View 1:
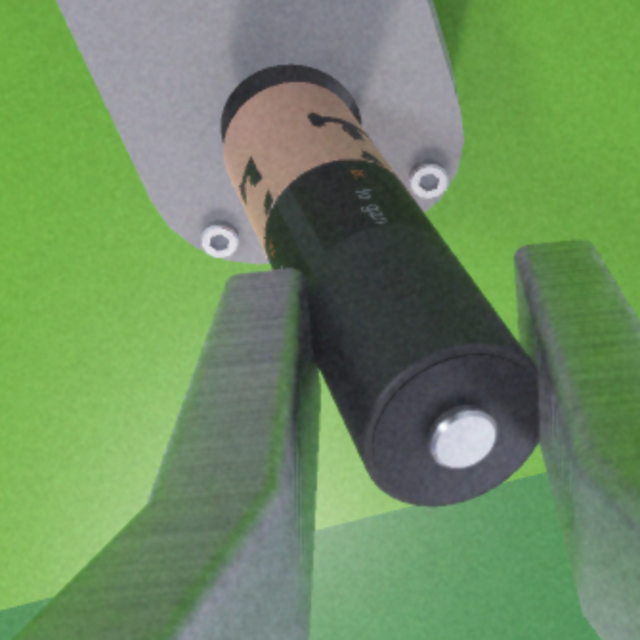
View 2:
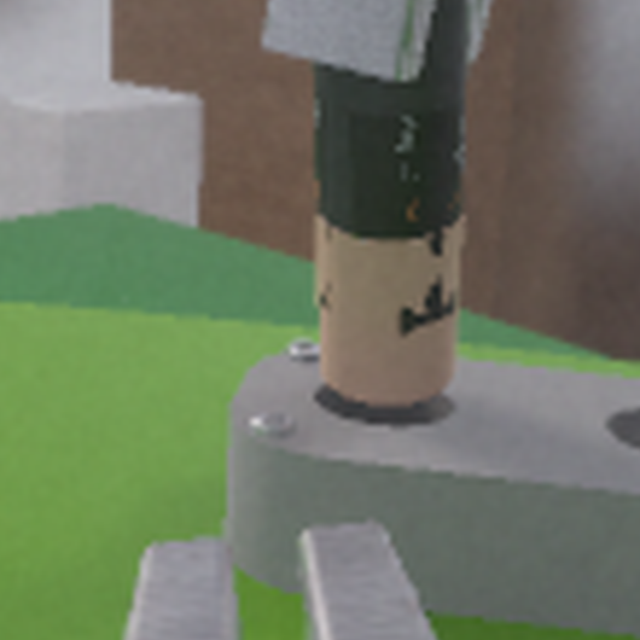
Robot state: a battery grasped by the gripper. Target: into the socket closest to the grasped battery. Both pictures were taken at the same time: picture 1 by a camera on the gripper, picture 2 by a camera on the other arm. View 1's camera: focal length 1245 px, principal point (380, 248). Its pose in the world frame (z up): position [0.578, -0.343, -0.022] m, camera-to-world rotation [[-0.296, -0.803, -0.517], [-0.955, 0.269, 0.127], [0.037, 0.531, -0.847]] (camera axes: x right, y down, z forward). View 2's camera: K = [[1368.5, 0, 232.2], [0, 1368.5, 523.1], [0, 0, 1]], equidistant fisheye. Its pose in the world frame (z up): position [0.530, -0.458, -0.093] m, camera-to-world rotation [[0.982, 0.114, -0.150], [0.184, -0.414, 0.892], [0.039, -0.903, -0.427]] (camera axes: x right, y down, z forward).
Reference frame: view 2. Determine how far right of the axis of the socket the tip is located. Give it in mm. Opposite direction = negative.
0.0

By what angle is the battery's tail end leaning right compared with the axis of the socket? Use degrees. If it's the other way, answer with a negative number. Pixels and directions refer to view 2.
-3

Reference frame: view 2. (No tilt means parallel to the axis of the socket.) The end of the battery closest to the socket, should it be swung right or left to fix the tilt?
It should be swung left.

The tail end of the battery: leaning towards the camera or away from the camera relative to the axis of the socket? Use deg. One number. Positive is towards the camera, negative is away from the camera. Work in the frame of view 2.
15

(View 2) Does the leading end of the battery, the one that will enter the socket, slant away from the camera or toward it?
away
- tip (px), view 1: (290, 145)
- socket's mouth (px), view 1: (291, 129)
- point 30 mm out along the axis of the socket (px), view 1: (283, 286)
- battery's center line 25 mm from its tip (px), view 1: (358, 261)
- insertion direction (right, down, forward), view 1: [-0.04, -0.53, 0.85]
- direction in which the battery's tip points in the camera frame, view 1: [-0.30, -0.48, 0.83]
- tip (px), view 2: (387, 368)
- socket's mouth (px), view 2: (384, 400)
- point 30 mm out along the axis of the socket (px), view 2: (406, 119)
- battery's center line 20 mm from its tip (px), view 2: (389, 198)
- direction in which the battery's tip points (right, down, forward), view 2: [0.05, 0.77, 0.64]
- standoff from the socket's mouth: 3.5 mm
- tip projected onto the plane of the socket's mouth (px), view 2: (385, 400)
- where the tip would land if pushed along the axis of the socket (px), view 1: (291, 129)

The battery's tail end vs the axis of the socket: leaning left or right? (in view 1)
right

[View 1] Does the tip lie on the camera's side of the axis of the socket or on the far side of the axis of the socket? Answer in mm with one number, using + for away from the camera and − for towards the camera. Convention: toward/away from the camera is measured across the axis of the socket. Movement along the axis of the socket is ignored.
0.0
